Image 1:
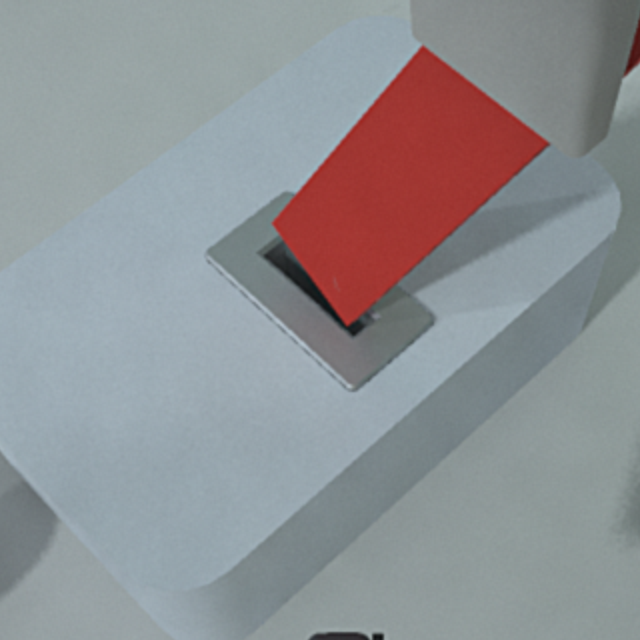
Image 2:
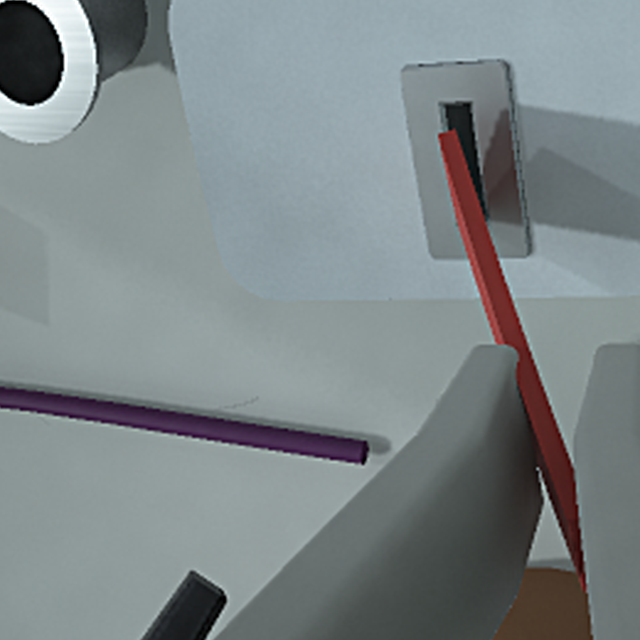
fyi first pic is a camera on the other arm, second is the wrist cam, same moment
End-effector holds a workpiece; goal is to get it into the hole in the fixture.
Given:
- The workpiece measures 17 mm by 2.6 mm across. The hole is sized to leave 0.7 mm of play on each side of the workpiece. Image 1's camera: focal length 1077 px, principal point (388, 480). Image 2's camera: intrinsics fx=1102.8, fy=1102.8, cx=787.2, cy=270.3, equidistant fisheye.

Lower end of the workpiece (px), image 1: (314, 272)
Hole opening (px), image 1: (318, 284)
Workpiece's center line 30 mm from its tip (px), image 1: (442, 139)
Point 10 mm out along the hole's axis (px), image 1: (314, 241)
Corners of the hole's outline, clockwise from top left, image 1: (262, 252), (283, 236), (374, 317), (353, 334)
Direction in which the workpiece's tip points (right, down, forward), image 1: [-0.54, 0.36, 0.76]
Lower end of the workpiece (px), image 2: (455, 175)
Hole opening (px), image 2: (464, 165)
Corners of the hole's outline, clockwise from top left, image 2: (443, 106), (469, 105), (486, 223), (460, 224)
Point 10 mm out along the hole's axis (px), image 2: (445, 193)
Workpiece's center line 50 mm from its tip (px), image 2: (551, 459)
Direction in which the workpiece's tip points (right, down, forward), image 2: [-0.41, -0.70, 0.59]
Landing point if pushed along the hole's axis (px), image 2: (462, 166)
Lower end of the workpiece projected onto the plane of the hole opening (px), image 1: (316, 286)
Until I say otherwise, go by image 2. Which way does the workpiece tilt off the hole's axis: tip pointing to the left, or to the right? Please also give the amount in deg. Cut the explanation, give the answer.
Left, 24°
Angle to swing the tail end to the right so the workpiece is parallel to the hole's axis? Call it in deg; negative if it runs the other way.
-24
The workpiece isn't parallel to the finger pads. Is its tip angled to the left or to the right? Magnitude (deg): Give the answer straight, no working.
Left, 24°
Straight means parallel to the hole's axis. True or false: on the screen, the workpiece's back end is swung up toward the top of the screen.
False
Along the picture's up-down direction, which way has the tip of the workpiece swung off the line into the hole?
Upward
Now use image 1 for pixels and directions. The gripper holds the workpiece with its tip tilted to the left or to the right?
The tip is tilted to the left.
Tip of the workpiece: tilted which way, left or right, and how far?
32° to the left
